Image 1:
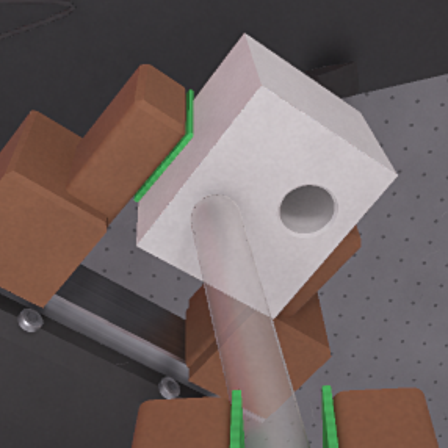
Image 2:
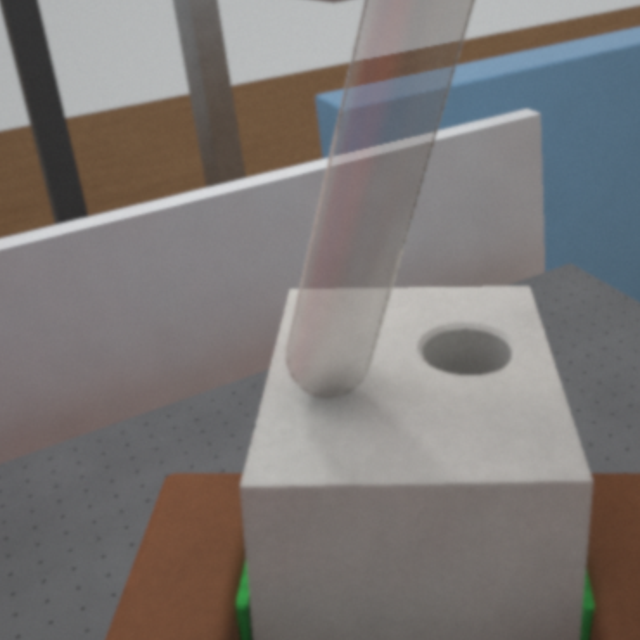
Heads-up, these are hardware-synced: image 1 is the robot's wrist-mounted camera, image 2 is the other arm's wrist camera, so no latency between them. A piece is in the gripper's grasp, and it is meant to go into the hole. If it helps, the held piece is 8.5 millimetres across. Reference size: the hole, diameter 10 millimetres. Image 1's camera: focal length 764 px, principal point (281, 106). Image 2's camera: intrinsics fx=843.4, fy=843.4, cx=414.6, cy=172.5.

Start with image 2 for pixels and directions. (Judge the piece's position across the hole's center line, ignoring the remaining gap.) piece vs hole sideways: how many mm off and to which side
15.5 mm, left
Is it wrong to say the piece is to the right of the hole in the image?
Yes
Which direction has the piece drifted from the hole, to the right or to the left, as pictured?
It has drifted to the left.
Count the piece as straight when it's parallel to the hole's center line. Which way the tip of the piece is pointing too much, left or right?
It points too much to the left.
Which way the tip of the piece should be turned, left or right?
It should be turned to the right.
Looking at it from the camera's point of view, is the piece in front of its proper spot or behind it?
front
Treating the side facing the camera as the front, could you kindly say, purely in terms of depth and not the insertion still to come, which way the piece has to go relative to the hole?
Toward the back
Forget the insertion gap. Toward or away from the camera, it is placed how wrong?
Too much toward the camera
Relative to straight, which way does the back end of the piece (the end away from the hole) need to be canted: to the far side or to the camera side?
Far side
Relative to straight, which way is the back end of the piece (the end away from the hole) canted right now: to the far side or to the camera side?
Camera side
